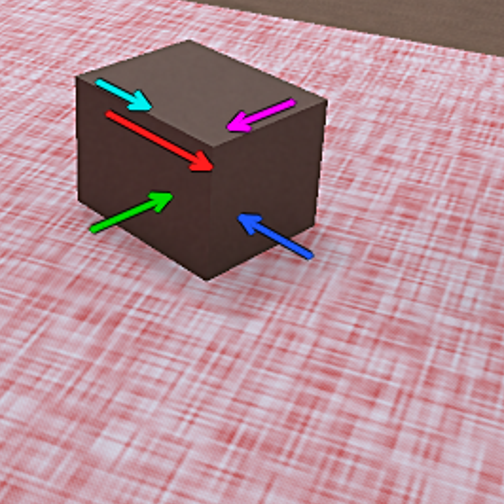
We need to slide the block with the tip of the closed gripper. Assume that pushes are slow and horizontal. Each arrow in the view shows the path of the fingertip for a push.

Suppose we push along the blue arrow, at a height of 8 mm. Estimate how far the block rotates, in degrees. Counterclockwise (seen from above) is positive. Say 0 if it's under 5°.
0
